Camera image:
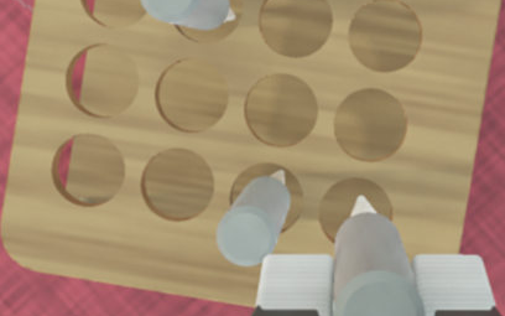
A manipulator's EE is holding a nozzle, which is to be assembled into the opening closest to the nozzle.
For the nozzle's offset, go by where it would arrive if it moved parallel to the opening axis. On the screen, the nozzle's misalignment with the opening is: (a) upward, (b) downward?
(a) upward

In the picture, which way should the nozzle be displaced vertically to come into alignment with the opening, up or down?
Down

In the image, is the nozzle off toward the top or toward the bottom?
Top

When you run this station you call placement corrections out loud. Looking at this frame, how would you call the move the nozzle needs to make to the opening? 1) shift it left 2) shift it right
1
